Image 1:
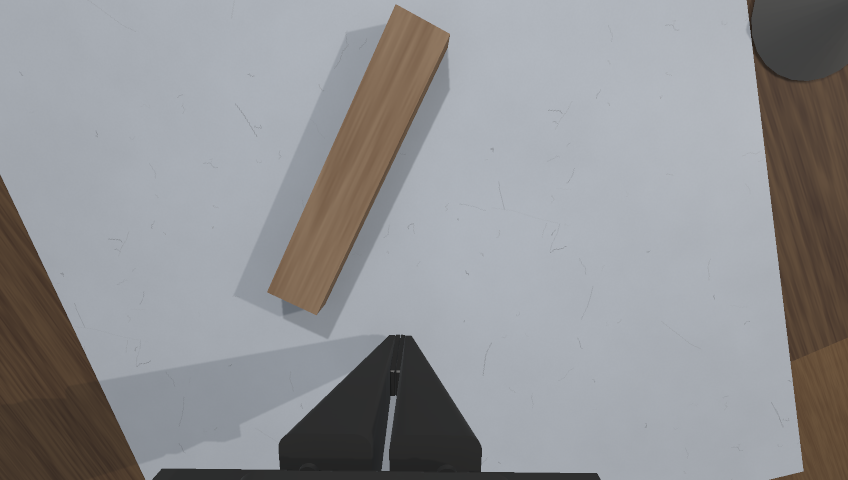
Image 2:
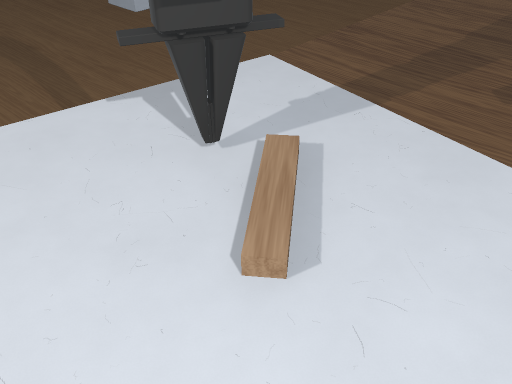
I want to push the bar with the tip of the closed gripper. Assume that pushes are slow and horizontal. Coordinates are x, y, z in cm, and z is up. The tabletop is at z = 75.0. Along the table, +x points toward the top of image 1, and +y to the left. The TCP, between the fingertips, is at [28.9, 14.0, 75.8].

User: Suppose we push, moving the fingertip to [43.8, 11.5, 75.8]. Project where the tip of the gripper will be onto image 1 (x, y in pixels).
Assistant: [455, 21]

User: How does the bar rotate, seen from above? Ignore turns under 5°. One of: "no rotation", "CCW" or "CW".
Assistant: no rotation

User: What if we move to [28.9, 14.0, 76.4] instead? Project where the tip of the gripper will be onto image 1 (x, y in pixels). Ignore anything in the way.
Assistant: [399, 350]
